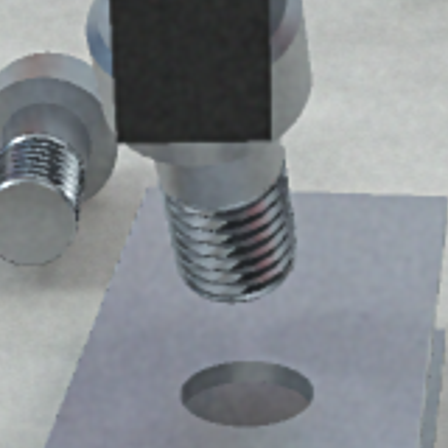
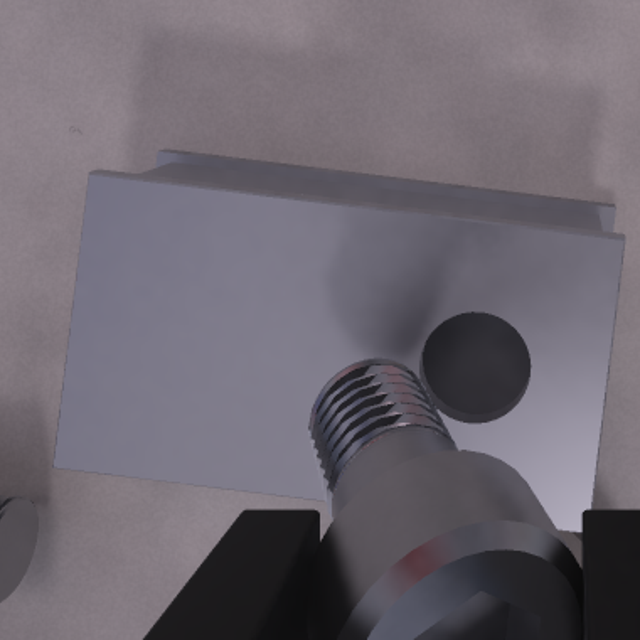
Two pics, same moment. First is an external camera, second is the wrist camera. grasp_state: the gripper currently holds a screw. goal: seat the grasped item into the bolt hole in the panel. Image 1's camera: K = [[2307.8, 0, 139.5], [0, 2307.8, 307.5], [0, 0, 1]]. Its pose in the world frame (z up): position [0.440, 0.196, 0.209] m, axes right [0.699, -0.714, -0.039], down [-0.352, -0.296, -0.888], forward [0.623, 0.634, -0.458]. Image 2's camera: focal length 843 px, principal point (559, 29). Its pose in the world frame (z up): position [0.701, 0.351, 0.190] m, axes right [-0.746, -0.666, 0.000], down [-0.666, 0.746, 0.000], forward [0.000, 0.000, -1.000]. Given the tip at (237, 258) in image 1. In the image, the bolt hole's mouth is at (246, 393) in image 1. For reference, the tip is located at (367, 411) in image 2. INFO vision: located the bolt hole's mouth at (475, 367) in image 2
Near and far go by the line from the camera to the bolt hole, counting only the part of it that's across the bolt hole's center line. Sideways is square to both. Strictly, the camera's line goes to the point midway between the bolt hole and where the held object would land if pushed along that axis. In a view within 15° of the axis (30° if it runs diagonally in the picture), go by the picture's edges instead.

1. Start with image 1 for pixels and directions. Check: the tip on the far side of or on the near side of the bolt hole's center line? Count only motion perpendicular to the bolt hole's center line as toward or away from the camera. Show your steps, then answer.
Image 1: tip at (237, 258), bolt hole at (246, 393)
Image 2: tip at (367, 411), bolt hole at (475, 367)
Let g be the gap along the axis, d the offset away from image 1's camera, and s the offset to the right in image 1
s ≈ -1.1 mm
In image 1 it looks 21.5 mm out along the axis: 0.87 g + 0.49 d = 21.5
In image 2 it looks -15.8 mm across the axis (right is positive): -0.97 d - 0.26 s = -15.8
Solving: g = 15.4 mm, d = 16.6 mm
Final answer: Far side

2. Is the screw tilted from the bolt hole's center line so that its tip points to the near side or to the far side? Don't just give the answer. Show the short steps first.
If it were straight, the screw would be seen about 64° from end-on
It's seen about 40° from end-on
Its rear end leans 64 - 40 = 24° to the near side, so its tip points to the far side
Final answer: Far side
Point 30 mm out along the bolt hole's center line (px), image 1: (243, 219)
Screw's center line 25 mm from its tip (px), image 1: (218, 153)
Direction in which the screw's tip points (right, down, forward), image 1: [0.15, 0.62, 0.77]
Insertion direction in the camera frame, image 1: [0.04, 0.89, 0.46]
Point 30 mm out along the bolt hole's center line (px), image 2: (455, 446)
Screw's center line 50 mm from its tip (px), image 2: (454, 630)
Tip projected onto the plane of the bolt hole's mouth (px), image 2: (386, 374)
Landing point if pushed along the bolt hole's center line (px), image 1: (239, 342)
